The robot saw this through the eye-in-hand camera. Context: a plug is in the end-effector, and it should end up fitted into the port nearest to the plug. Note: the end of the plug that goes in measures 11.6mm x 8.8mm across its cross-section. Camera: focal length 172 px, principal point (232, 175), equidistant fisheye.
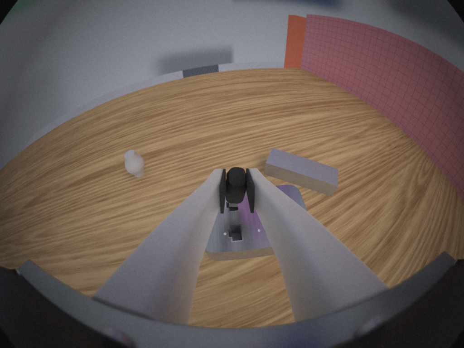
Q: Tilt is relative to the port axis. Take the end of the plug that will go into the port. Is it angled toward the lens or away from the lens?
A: Away from the lens
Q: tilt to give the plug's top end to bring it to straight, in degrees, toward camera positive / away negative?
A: -12°
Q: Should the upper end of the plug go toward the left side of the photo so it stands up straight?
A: Yes
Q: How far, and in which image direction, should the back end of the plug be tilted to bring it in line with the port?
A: 4° to the left
